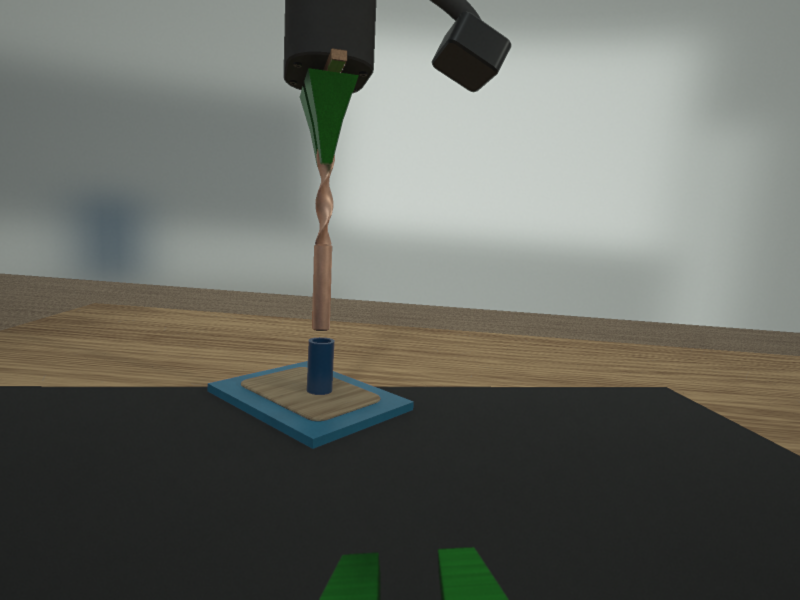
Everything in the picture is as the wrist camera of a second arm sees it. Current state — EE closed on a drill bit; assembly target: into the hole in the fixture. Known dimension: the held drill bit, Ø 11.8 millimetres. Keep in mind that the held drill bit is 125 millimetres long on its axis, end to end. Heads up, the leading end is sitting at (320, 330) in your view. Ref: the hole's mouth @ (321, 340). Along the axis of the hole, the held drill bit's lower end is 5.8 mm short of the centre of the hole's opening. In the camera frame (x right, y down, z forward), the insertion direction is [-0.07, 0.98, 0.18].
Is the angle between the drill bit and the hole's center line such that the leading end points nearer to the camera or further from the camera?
Nearer
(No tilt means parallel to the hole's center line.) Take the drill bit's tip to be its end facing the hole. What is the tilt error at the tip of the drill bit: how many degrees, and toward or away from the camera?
5.5° toward the camera
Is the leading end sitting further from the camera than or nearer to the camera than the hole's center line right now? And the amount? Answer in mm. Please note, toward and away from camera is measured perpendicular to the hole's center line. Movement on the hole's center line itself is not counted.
Hard to tell from this view: probably between 3 mm nearer and 8 mm further. A closer look or another angle would help.
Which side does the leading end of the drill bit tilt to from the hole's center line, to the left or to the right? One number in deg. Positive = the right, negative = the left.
0.7
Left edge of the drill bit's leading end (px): (313, 329)
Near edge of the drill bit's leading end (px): (320, 331)
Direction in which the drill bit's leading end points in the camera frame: [-0.04, 1.00, 0.09]
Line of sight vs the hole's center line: 74.9 degrees
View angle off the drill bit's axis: 81.5 degrees
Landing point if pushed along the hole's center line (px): (320, 338)
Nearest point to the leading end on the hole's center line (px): (321, 331)
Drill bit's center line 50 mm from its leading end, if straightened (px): (323, 254)
